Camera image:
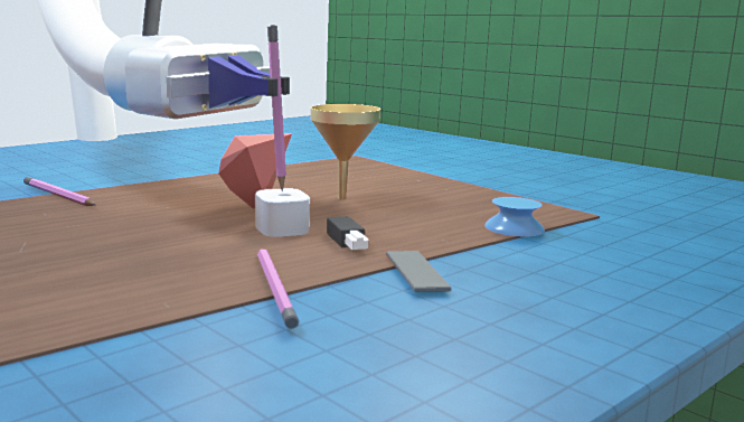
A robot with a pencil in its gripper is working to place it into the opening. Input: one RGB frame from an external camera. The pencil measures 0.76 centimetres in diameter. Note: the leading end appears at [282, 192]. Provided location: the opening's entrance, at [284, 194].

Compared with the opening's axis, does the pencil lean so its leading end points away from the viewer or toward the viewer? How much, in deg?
Toward, 2 degrees
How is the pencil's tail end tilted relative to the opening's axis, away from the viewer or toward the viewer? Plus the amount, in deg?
Away, 2 degrees
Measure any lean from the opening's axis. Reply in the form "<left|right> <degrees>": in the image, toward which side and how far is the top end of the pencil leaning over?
left 4
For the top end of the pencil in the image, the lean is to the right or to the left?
left
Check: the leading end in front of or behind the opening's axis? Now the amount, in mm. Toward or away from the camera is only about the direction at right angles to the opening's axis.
Hard to tell from this view: somewhere between 4.0 mm in front and 11.0 mm behind. I'd look again from closer, or from another side.
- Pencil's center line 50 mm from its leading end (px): [278, 126]
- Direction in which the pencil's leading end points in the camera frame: [0.06, 0.98, 0.20]
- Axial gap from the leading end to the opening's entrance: 1.6 mm
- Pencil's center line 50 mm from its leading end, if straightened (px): [283, 126]
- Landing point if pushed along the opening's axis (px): [282, 194]
